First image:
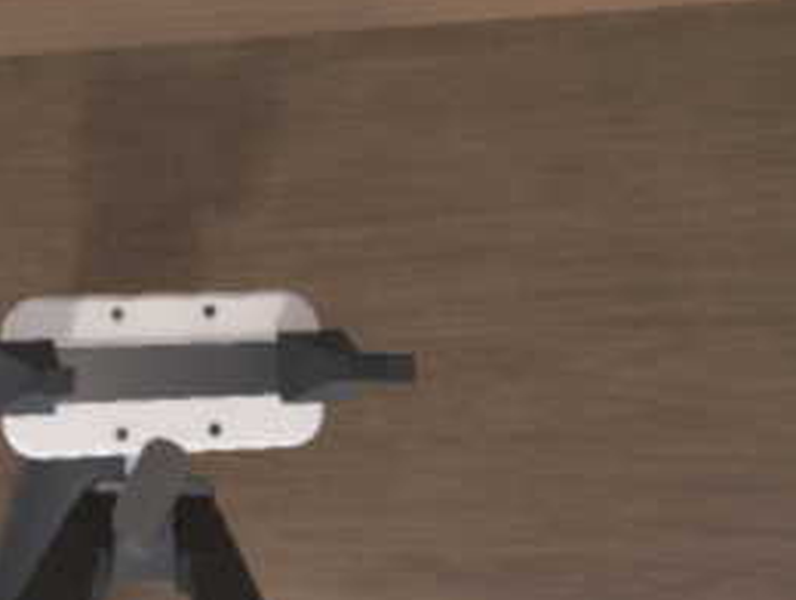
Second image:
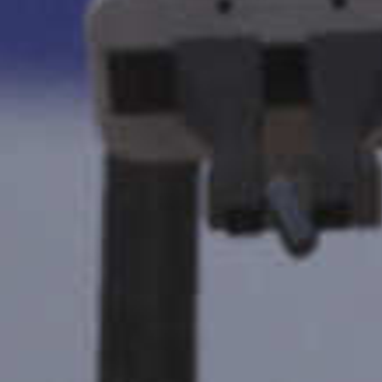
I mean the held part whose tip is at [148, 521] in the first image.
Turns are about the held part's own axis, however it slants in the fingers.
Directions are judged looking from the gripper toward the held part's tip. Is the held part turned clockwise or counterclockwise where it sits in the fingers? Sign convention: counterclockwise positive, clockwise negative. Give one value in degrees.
-23

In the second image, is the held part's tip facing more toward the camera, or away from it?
toward

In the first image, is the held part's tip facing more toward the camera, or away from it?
away

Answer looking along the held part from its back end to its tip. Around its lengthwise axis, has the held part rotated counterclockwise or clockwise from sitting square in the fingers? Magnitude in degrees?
23° clockwise

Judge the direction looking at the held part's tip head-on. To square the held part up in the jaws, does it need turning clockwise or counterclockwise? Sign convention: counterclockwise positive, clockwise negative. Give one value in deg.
-23
